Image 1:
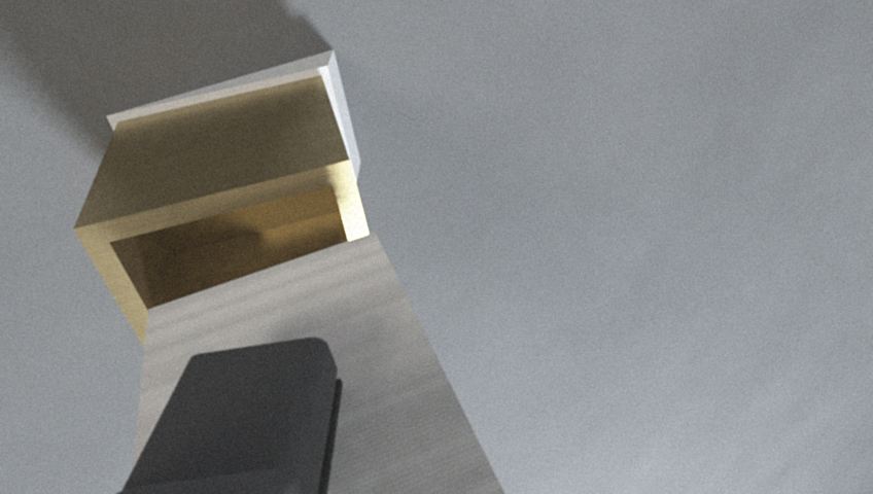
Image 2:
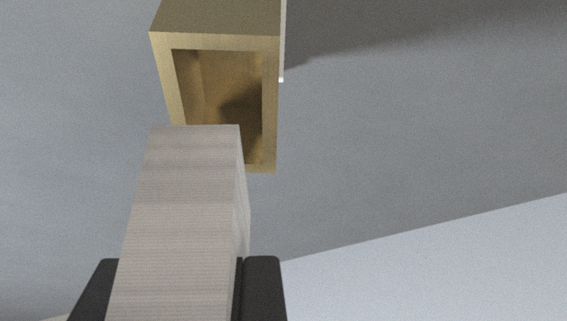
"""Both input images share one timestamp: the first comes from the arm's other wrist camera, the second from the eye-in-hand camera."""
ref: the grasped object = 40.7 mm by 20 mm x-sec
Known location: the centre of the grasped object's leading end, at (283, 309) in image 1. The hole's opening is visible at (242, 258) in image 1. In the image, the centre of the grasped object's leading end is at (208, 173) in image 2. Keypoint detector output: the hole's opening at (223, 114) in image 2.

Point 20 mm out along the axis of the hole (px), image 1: (242, 322)
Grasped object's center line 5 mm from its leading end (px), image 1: (286, 325)
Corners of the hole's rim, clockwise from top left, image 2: (170, 48), (261, 51), (262, 164), (194, 162)
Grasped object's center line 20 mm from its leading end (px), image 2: (201, 241)
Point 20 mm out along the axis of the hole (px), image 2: (214, 168)
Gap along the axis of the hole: 16 mm
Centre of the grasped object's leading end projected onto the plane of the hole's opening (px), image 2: (216, 131)
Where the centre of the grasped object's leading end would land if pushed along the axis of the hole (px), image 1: (278, 260)

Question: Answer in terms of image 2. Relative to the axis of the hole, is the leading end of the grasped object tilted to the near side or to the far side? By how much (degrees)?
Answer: Near side, 4°

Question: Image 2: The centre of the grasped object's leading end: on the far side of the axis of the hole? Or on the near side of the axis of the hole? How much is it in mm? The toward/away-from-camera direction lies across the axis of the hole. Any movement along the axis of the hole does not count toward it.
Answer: Far side, 7 mm

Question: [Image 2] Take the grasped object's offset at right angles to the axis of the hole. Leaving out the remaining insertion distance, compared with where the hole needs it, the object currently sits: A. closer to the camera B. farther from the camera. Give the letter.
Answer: B

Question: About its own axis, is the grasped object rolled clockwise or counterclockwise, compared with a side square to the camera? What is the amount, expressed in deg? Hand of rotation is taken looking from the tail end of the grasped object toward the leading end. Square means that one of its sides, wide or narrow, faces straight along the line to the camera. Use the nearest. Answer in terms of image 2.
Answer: Counterclockwise, 12°

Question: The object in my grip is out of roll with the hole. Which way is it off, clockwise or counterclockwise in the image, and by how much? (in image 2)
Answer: Counterclockwise, by 2°.

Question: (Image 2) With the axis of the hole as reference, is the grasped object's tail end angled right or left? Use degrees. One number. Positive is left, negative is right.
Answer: -2
